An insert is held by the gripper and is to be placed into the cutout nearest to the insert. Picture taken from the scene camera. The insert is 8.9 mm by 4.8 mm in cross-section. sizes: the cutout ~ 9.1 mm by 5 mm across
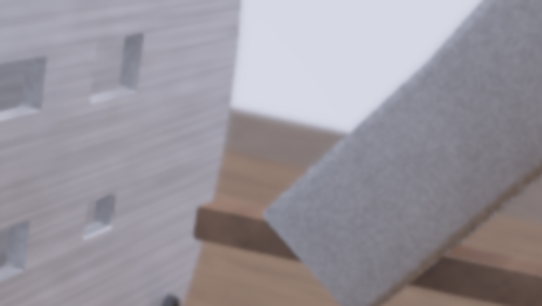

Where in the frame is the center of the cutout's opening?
(100, 215)

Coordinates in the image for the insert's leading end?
(205, 217)

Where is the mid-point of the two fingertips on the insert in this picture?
(339, 251)

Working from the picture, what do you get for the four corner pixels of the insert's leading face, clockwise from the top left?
(196, 207), (217, 200), (213, 227), (192, 236)

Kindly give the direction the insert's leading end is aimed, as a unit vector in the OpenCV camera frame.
[-0.87, -0.23, 0.45]

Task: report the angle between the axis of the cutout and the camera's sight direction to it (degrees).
67°

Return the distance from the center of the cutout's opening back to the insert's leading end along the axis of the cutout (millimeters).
15.6 mm

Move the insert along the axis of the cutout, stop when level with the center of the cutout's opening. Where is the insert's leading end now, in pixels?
(103, 195)

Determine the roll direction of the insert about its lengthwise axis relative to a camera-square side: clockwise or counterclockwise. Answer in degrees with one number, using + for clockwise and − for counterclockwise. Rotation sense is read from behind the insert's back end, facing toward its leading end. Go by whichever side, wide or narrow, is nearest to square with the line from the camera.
-12

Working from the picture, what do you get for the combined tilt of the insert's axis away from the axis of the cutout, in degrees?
1°
